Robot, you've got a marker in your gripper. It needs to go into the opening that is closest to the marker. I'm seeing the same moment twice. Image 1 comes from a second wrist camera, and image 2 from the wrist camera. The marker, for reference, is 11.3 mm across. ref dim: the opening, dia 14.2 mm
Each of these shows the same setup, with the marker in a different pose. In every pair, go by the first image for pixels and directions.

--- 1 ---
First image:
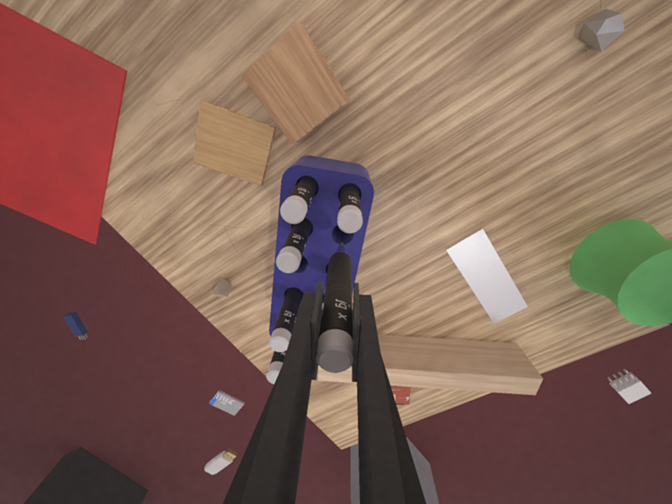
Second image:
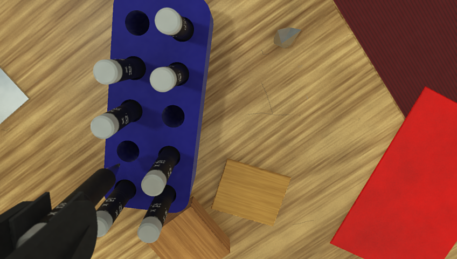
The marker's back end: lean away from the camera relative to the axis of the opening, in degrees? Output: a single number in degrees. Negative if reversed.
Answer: 0

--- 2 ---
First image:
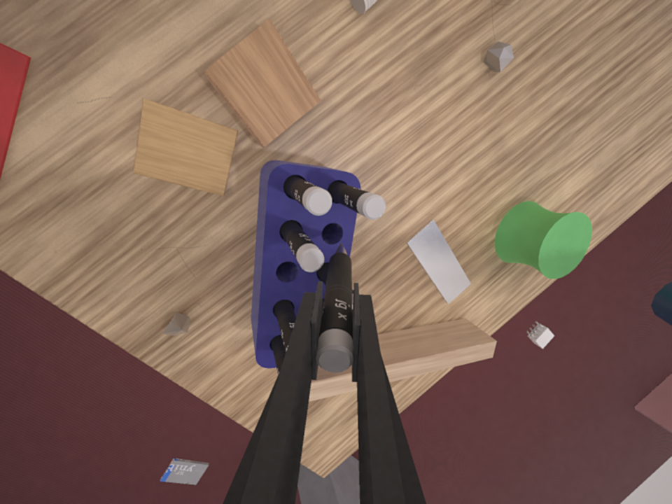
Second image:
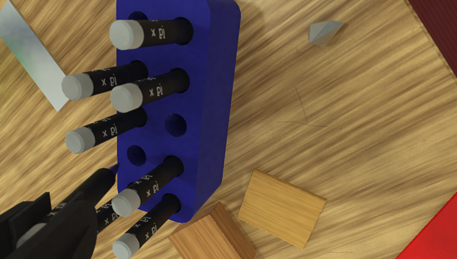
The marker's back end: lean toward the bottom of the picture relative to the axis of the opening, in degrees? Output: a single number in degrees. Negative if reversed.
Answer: 5
